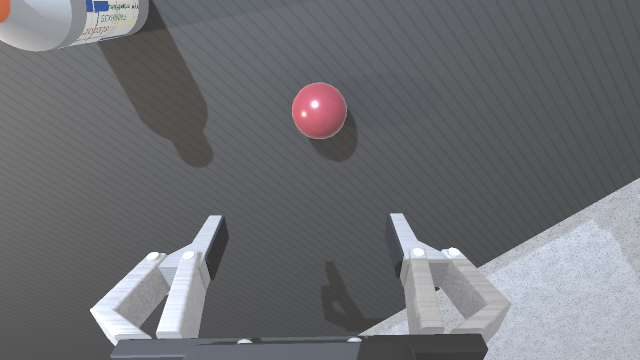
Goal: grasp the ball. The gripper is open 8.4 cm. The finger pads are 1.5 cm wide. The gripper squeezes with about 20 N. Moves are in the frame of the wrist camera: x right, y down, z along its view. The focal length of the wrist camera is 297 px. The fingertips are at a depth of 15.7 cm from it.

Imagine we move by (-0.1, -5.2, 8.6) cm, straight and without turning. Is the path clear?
Yes.
